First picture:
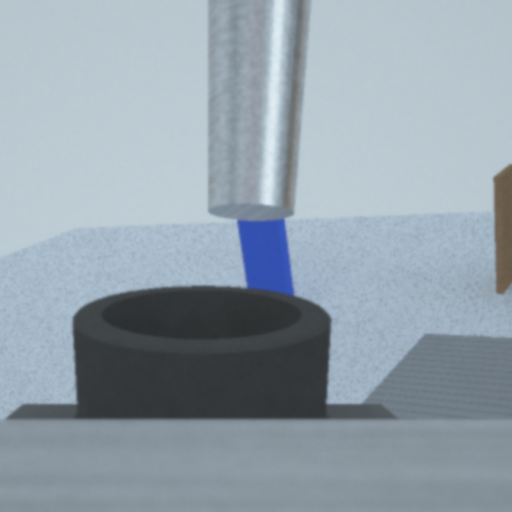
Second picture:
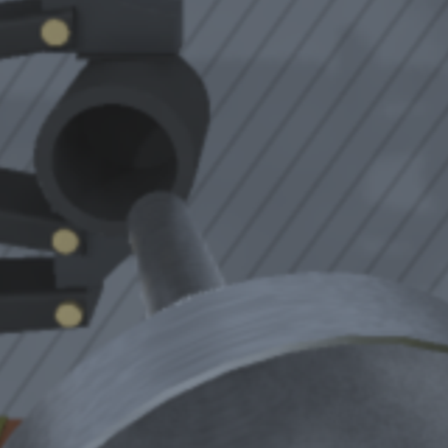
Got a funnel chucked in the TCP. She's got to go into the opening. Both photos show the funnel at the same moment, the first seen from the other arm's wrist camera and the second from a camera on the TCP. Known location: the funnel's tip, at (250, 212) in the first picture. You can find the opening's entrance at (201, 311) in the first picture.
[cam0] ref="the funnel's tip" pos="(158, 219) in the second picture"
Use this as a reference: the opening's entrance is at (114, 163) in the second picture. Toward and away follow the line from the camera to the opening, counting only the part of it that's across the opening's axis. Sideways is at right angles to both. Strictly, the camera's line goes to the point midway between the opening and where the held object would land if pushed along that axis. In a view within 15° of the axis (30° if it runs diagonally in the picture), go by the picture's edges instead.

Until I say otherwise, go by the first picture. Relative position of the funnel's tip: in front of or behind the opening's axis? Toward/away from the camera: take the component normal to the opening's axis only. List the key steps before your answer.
The first picture: leading end at (250, 212), opening at (201, 311)
The second picture: leading end at (158, 219), opening at (114, 163)
Let g be the gap along the axis, d the offset away from the first picture's camera, and s the offset to the right in the first picture
s ≈ 5.2 mm
In the first picture it looks 11.1 mm out along the axis: 0.97 g + 0.24 d - 0.01 s = 11.1
In the second picture it looks 10.0 mm across the axis (right is positive): 0.92 d + 0.4 s = 10.0
Solving: g = 9.4 mm, d = 8.6 mm
So: Behind
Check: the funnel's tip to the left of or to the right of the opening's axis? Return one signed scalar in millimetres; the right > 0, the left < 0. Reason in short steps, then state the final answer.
Leading end at (250, 212), opening at (201, 311)
Gap along the axis ≈ 9.3 mm
Pushed straight in, it lands at (249, 293)
Its miss has a component of 46.9 px to the right
Scale that way ≈ 9.0 px/mm
Offset = 46.9 / 9.0 = 5.2 mm
So: 5.2
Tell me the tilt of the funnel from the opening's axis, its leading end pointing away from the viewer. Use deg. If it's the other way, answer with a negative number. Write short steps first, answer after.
If it were straight, the funnel would be seen about 83° from end-on
It's seen about 101° from end-on
Its tail end leans 101 - 83 = 18° away from the viewer, so its leading end points toward the viewer
So: -18
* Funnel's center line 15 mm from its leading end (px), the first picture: (256, 78)
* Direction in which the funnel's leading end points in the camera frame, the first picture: [-0.04, 1.00, 0.02]
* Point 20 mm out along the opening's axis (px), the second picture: (89, 217)
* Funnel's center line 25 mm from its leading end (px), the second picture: (188, 305)
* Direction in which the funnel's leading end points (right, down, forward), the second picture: [-0.30, -0.27, 0.92]
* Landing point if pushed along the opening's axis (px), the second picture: (166, 194)
